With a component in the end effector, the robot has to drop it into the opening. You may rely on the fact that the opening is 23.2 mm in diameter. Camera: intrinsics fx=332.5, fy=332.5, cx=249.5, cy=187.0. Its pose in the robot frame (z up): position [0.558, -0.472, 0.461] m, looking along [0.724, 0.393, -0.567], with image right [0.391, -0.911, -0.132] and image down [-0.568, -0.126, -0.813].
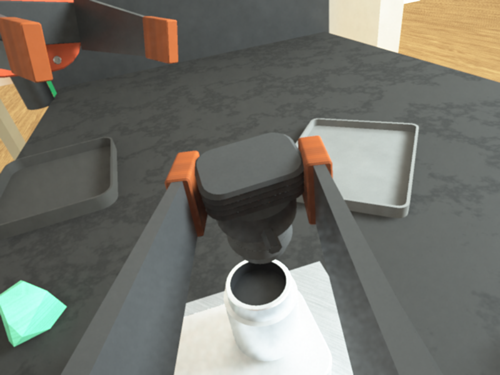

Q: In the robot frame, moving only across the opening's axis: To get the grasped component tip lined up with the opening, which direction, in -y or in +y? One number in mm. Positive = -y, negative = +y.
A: -2.6
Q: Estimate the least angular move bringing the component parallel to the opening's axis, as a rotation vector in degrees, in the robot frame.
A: [-6, 11, 0]
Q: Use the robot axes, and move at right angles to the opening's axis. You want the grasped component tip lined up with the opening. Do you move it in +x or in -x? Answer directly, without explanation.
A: -x
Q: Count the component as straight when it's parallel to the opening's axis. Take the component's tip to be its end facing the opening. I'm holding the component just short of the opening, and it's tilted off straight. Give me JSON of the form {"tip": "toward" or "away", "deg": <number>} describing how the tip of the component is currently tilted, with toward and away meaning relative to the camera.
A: {"tip": "away", "deg": 13}
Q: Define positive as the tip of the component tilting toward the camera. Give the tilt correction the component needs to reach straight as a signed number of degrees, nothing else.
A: 13
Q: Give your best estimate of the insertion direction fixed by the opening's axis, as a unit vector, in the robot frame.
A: [0.00, 0.00, -1.00]
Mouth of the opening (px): (258, 281)
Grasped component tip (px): (261, 240)
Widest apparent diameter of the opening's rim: 57 px
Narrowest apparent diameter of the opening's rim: 45 px
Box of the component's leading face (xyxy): [235, 219, 287, 263]
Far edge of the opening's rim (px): (254, 260)
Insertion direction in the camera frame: [0.13, 0.81, 0.57]
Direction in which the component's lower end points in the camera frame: [0.12, 0.67, 0.74]
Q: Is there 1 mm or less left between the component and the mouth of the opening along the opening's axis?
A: No
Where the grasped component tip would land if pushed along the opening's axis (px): (266, 277)
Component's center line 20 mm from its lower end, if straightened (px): (254, 198)
